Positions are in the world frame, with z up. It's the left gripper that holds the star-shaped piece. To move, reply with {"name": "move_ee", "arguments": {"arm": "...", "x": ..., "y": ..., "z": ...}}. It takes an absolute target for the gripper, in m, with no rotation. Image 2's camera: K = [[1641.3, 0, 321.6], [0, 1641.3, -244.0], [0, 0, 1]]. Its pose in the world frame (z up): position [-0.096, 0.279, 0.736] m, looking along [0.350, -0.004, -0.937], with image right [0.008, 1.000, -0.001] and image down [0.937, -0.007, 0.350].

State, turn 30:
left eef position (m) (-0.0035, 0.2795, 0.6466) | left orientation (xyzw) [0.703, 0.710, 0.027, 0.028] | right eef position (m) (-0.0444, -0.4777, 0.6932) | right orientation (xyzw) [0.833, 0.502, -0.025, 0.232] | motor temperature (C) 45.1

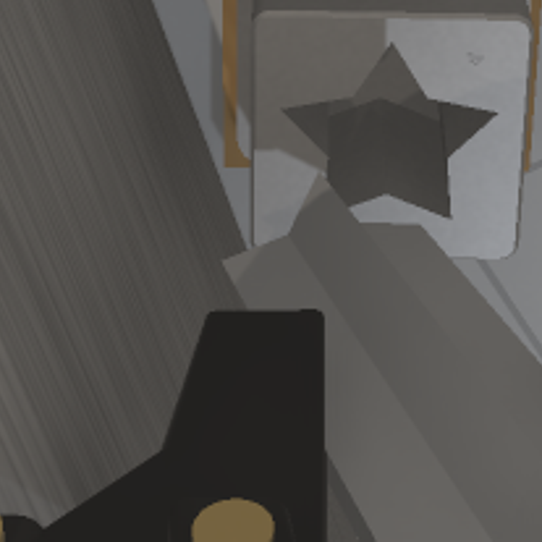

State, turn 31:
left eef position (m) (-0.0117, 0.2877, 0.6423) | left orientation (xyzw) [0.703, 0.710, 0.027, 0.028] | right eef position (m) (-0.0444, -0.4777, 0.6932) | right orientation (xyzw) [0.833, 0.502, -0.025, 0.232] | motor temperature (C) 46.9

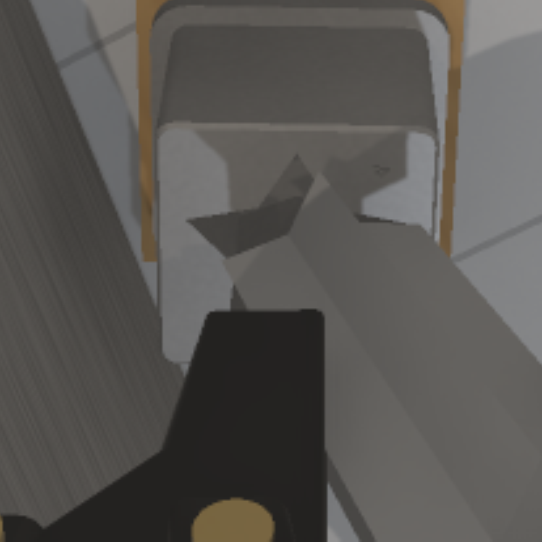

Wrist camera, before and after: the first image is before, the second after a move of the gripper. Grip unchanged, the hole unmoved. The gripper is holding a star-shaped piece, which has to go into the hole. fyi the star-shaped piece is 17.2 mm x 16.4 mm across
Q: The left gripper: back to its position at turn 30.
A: {"name": "move_ee", "arguments": {"arm": "left", "x": -0.0035, "y": 0.2795, "z": 0.6466}}
